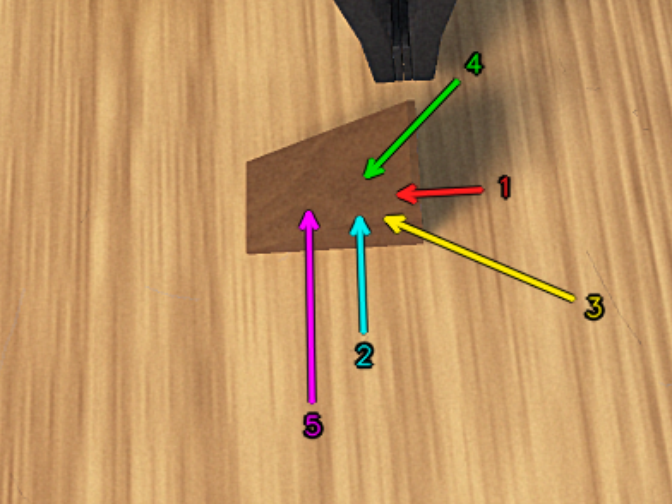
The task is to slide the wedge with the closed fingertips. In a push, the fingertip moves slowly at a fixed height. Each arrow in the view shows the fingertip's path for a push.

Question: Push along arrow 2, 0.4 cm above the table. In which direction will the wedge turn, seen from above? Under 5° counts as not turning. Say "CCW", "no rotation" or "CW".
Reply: no rotation
